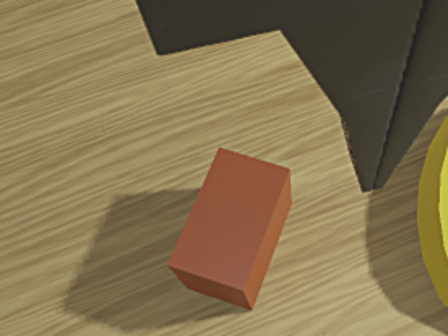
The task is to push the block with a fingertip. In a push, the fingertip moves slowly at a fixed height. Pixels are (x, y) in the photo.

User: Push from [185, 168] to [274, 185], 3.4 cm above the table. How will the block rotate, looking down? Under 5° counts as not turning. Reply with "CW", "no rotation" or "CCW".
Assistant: CW
